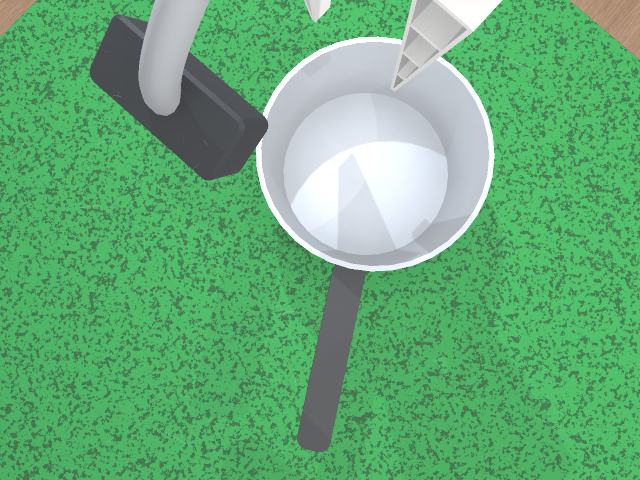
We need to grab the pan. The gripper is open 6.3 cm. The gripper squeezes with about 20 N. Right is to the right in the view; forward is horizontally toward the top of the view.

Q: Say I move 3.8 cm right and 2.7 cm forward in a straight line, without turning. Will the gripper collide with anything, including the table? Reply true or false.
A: false
